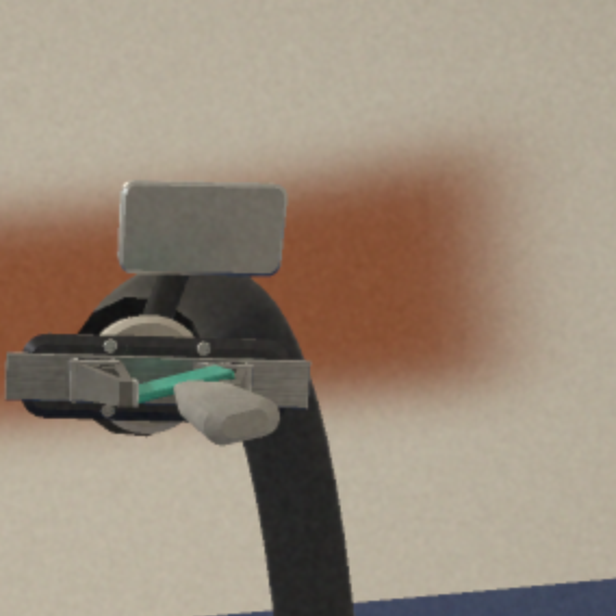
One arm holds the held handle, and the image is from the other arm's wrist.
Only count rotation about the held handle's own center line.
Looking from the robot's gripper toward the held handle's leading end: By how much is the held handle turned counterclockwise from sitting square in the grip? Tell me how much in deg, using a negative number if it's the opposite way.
-15.9
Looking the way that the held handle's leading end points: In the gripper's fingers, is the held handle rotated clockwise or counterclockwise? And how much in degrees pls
Clockwise, 15.9°
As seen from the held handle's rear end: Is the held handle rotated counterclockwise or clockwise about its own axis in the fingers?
Clockwise
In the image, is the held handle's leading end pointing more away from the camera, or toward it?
Toward
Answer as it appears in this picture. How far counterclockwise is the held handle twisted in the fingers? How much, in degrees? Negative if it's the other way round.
15.9
